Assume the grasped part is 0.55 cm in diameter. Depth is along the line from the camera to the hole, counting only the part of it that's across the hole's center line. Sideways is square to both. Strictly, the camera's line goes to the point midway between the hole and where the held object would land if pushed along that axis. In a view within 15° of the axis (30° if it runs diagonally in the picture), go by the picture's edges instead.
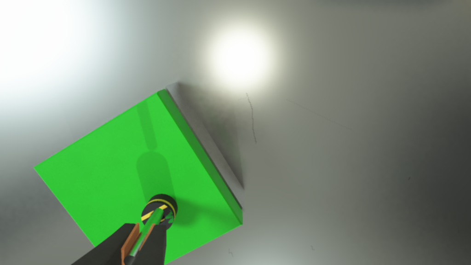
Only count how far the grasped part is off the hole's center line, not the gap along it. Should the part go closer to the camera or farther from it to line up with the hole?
Farther
